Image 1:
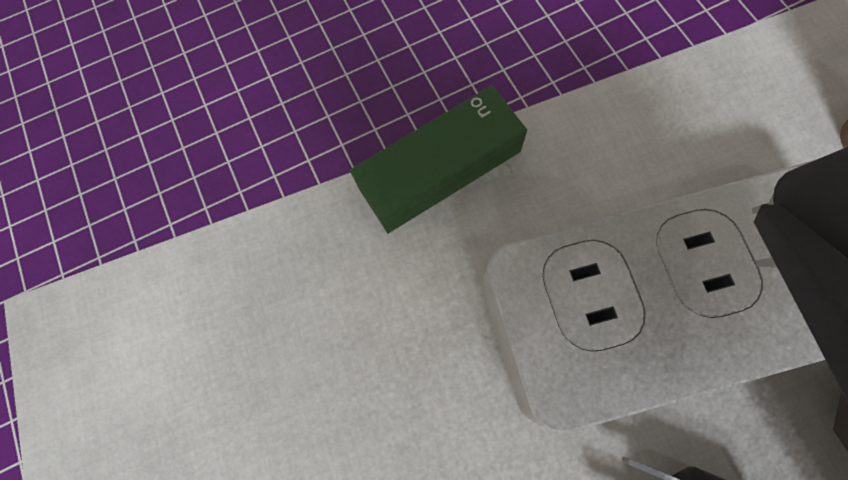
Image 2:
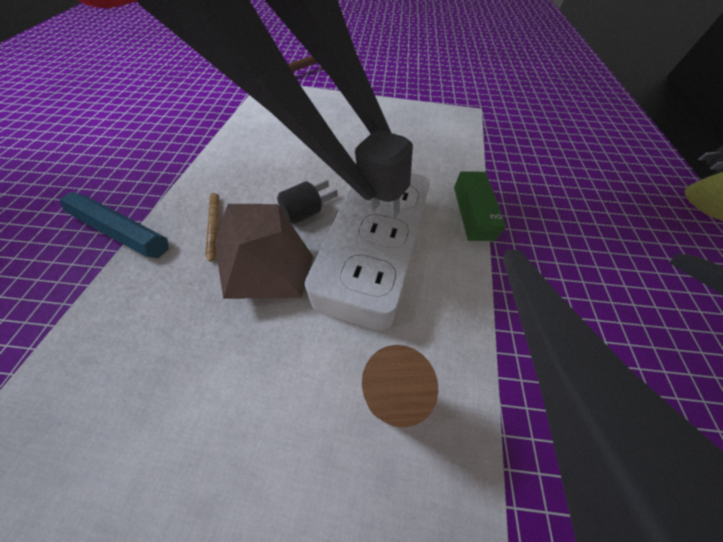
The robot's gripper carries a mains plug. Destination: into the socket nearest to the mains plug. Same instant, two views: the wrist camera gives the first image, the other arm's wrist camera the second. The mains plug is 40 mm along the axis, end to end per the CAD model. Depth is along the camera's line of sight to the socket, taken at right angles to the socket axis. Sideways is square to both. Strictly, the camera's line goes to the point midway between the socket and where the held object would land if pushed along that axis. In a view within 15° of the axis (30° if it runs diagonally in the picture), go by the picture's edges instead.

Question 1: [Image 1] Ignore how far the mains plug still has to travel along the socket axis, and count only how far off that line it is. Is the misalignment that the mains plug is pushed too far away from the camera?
Yes

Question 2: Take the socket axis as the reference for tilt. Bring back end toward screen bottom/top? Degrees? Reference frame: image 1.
Toward screen top, 7.1°

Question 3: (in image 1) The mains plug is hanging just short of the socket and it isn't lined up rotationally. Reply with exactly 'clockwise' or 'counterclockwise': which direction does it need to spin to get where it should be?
counterclockwise

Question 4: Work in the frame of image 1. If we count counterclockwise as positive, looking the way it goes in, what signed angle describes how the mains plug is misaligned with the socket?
-17.9°
